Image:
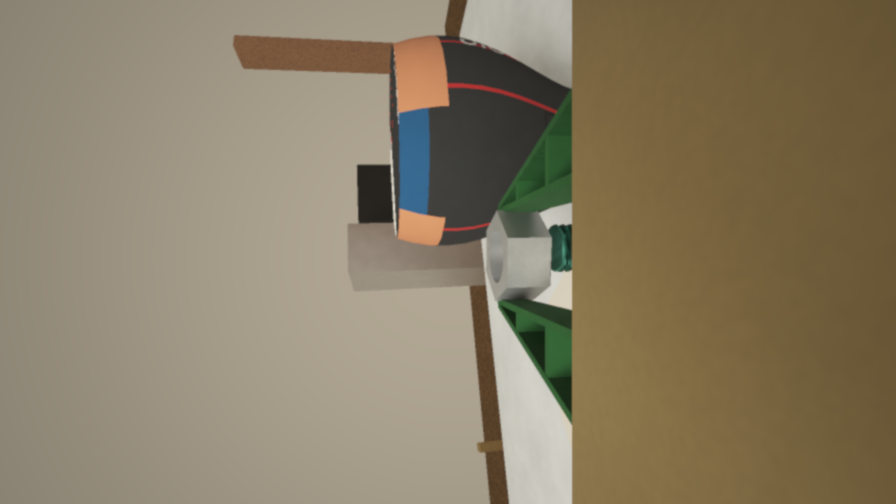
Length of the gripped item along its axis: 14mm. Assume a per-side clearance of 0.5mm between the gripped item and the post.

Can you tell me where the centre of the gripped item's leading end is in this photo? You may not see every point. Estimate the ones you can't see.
x=536, y=255
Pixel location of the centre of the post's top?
x=552, y=248
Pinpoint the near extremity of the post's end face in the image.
x=562, y=247
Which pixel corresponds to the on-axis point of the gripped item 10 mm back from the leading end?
x=506, y=256
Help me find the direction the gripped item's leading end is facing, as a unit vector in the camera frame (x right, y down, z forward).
[0.99, -0.02, 0.15]
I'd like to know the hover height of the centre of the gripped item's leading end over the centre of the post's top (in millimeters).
5.8 mm
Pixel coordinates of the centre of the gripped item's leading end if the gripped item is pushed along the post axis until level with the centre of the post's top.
x=553, y=255
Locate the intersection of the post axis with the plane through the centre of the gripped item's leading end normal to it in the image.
x=536, y=249
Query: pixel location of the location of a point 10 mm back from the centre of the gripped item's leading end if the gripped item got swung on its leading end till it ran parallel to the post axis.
x=506, y=256
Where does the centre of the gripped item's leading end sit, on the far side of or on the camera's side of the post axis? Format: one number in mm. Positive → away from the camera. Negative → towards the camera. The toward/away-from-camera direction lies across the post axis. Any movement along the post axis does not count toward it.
0.1
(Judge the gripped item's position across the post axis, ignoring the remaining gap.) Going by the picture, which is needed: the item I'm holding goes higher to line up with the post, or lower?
higher
